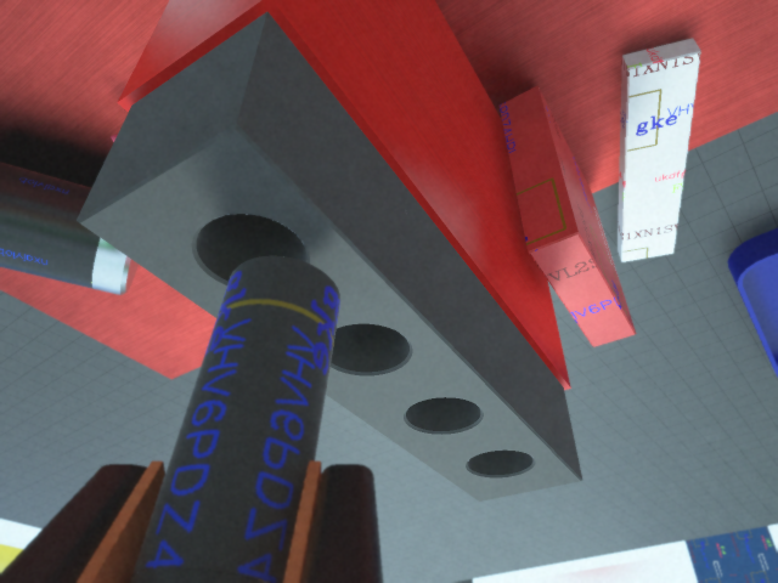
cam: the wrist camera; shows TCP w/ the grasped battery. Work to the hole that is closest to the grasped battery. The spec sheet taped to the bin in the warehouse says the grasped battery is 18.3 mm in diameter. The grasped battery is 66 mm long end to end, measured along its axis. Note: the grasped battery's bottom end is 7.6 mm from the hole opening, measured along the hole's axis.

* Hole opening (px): (251, 256)
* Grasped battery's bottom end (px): (285, 292)
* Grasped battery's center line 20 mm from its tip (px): (259, 399)
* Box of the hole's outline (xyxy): [195, 216, 306, 290]
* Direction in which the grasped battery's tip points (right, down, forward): [0.07, -0.76, 0.64]
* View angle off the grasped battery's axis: 52 deg
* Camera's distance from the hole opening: 10.4 cm
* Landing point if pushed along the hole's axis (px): (290, 258)
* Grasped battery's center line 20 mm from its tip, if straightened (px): (269, 401)
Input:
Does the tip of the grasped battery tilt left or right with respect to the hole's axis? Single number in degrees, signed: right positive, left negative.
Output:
+4
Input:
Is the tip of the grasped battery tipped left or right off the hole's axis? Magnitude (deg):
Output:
4 deg right
